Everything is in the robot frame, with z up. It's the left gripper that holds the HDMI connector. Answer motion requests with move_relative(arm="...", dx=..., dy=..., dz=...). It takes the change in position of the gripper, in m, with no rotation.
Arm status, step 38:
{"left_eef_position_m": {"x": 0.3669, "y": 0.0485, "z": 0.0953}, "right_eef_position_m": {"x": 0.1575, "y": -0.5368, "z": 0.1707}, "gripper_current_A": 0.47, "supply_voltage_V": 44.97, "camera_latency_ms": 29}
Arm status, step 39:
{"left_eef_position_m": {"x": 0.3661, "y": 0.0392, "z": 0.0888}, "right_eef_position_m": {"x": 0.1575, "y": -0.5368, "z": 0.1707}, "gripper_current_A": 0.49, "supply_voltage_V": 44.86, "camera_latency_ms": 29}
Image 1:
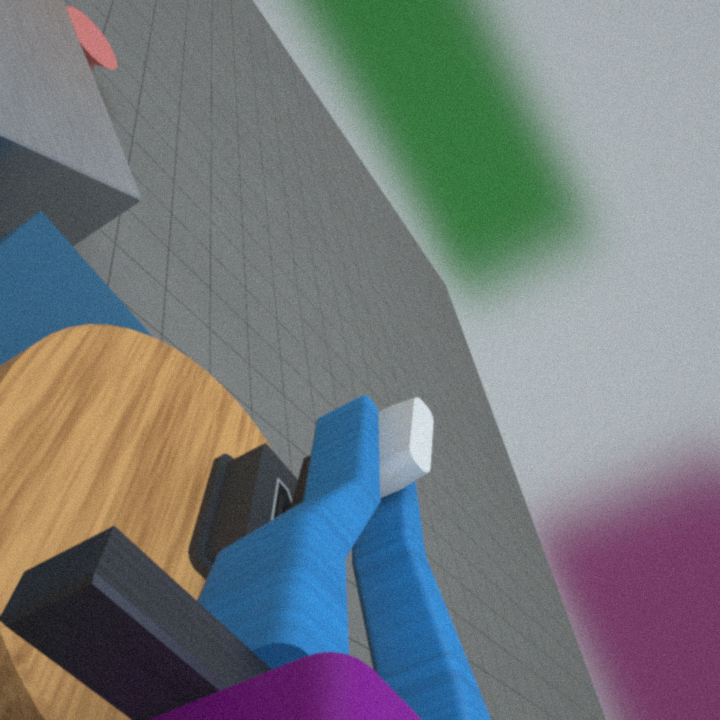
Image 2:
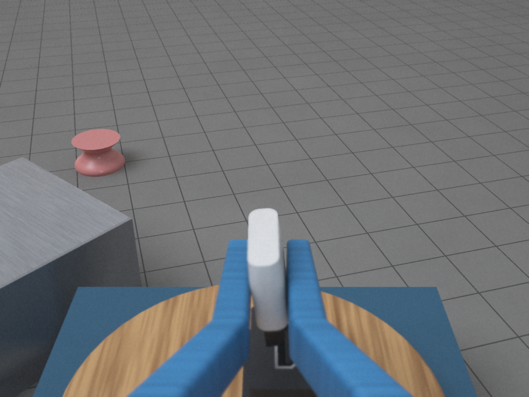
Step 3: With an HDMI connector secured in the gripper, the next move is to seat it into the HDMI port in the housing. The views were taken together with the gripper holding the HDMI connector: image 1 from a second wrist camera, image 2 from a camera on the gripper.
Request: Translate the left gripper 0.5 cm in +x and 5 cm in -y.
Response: move_relative(arm="left", dx=0.0050, dy=-0.0500, dz=0.0000)
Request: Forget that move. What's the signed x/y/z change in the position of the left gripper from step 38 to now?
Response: {"x": -0.0008, "y": -0.0093, "z": -0.0065}
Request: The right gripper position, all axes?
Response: {"x": 0.1575, "y": -0.5368, "z": 0.1707}
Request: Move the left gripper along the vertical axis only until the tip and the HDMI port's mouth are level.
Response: move_relative(arm="left", dx=0.0000, dy=0.0000, dz=-0.0073)
